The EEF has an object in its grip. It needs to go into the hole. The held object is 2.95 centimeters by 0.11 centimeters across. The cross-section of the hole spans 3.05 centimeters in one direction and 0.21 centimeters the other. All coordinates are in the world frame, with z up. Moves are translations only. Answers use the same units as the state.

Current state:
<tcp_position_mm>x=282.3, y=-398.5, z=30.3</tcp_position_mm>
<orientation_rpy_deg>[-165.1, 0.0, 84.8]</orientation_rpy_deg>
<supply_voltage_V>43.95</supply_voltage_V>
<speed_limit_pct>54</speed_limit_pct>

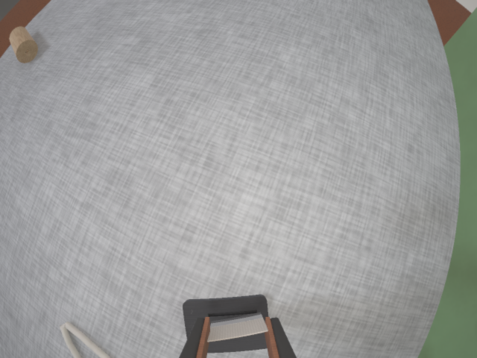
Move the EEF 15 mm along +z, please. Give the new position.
x=282.3, y=-398.5, z=45.3
